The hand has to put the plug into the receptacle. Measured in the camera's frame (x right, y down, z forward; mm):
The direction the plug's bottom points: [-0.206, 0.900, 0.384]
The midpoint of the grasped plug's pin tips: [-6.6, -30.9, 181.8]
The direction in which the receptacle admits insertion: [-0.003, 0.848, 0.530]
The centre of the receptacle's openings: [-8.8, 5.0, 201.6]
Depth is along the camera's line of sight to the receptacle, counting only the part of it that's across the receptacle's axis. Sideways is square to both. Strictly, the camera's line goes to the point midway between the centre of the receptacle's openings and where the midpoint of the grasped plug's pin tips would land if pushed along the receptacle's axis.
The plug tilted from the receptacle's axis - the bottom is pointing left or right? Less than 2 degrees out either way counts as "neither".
left
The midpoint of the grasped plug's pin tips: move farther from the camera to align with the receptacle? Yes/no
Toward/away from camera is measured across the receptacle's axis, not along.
no
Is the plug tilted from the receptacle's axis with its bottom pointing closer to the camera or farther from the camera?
closer
